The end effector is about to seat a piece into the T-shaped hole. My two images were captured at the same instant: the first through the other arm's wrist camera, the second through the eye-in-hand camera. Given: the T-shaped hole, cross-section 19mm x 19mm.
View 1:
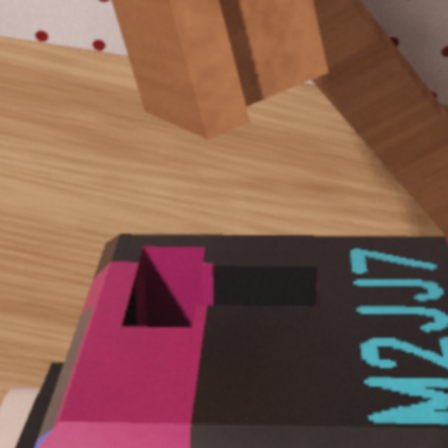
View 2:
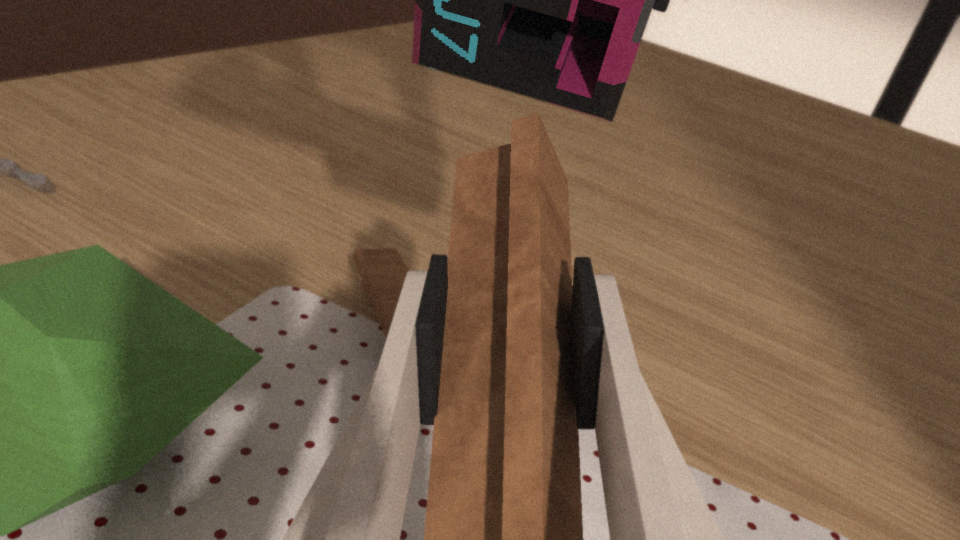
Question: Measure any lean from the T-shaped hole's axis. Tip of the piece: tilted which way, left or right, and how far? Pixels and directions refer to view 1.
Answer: 14° to the right
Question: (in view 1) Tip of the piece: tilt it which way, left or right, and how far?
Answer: 14° to the left
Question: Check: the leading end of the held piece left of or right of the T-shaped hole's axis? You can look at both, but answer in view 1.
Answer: right
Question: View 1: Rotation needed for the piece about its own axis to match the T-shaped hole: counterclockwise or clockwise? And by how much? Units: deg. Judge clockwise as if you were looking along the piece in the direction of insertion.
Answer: clockwise, 29°
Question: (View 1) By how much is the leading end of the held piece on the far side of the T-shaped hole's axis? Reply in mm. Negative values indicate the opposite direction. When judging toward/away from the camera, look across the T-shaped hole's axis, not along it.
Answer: +16.2
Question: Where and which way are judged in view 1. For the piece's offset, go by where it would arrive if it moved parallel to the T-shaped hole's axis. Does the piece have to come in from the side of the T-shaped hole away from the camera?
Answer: Yes
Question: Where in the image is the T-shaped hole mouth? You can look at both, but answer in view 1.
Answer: [225, 284]
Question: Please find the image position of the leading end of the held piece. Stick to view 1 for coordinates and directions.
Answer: [244, 96]
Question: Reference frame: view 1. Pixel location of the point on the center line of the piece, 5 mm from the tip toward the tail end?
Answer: [232, 50]
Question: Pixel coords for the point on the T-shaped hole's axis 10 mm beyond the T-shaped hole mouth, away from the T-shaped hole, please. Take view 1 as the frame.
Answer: [224, 192]
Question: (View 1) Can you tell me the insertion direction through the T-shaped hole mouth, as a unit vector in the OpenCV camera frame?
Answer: [0.01, 0.85, 0.52]
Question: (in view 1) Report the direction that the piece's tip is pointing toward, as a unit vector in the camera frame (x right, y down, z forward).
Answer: [0.26, 0.82, 0.50]
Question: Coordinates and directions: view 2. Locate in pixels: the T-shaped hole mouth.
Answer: [552, 40]
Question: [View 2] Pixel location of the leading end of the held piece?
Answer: [508, 160]
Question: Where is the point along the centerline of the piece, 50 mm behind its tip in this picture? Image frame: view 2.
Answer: [502, 412]
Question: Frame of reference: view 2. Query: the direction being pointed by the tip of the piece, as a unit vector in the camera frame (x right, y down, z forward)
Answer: [0.04, -0.79, 0.61]
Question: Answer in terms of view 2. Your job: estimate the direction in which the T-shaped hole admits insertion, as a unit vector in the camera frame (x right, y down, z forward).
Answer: [0.28, -0.75, 0.60]
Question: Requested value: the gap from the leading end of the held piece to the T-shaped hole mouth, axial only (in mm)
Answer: 14.7 mm
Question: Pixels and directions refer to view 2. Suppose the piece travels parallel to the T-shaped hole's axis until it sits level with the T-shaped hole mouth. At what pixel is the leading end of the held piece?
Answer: [528, 109]
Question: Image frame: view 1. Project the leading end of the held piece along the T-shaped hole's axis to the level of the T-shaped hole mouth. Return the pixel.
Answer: [244, 223]
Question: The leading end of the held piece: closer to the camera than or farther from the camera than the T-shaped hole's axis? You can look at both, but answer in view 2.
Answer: farther
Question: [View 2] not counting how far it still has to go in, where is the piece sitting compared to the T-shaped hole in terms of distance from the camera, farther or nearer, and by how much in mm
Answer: farther, 16.3 mm
